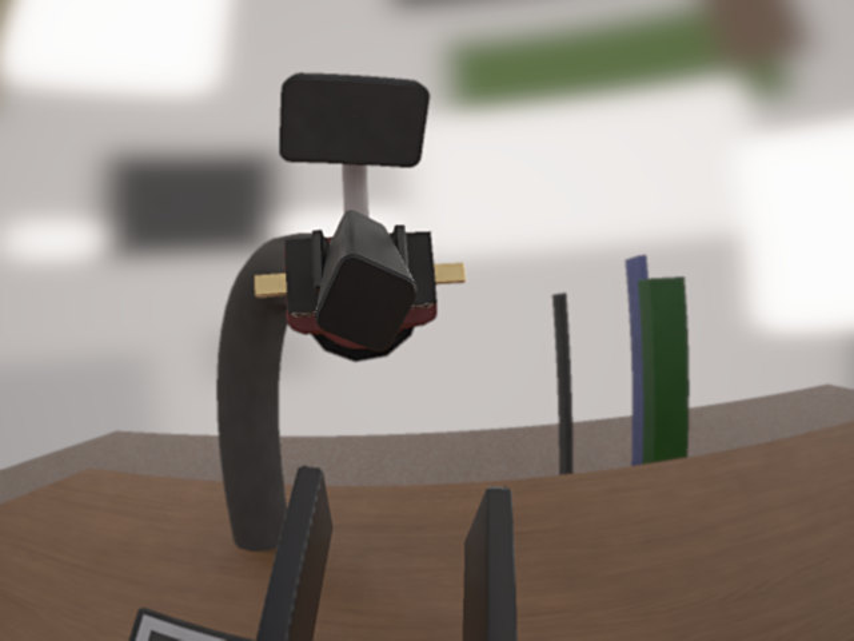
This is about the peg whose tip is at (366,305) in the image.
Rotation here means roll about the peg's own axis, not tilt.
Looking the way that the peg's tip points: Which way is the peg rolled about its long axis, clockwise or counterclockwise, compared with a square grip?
counterclockwise
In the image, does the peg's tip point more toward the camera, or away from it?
toward
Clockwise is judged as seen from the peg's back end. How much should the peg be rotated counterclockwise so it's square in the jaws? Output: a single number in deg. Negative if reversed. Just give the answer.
-28
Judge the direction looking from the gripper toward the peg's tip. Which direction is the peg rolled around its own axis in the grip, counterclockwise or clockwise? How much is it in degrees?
counterclockwise, 28°
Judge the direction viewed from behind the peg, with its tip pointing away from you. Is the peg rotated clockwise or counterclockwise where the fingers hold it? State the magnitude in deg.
counterclockwise, 28°
